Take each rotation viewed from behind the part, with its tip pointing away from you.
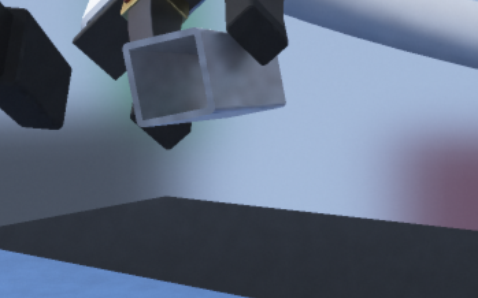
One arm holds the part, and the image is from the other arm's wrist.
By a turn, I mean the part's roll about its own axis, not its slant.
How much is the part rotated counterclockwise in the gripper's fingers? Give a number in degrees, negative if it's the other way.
28.6
